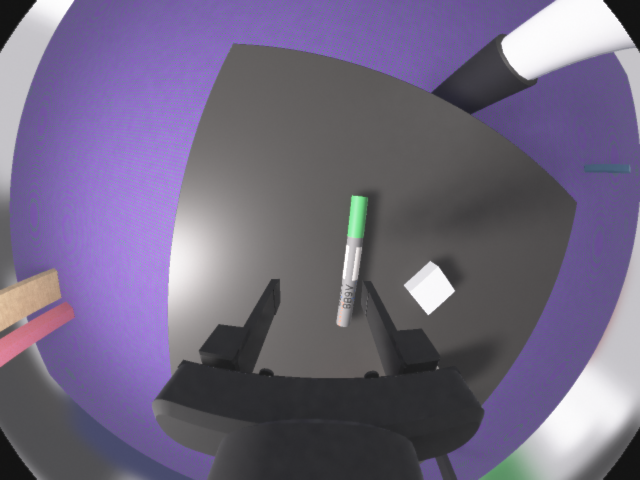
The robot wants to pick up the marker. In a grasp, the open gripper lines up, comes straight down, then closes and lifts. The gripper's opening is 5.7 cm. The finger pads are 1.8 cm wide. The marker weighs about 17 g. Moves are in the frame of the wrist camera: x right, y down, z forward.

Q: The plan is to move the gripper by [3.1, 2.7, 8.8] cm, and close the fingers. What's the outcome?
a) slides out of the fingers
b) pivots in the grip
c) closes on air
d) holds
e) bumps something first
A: d

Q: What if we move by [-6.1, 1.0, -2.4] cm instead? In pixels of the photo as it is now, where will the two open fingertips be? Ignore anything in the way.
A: [187, 306] and [267, 315]

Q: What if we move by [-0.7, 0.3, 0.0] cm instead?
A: [271, 294] and [352, 297]
